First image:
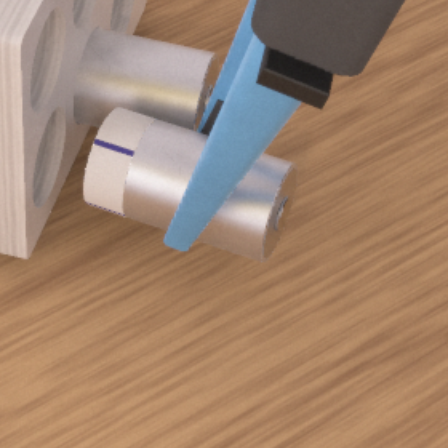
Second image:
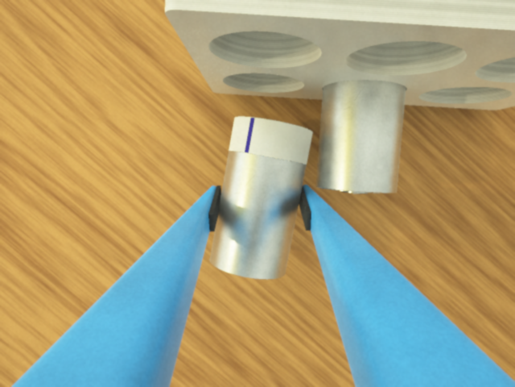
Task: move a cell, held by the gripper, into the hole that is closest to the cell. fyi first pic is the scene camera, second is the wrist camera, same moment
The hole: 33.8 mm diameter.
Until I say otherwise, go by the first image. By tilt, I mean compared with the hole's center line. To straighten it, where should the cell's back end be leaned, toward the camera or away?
It should be leaned away from the camera.

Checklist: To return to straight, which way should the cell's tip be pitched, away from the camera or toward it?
The tip should be pitched 5° toward the camera.

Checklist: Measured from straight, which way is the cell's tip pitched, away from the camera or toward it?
The tip is pitched 5° away from the camera.

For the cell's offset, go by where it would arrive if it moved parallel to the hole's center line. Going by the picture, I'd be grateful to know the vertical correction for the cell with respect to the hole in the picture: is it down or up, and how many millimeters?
Down, 4.3 mm

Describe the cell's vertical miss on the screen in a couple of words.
Too far up

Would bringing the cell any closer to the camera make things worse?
No

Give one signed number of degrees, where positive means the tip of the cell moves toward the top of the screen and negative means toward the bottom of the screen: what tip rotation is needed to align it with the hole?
-5

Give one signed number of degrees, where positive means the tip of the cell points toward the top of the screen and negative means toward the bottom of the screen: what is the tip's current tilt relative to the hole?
5
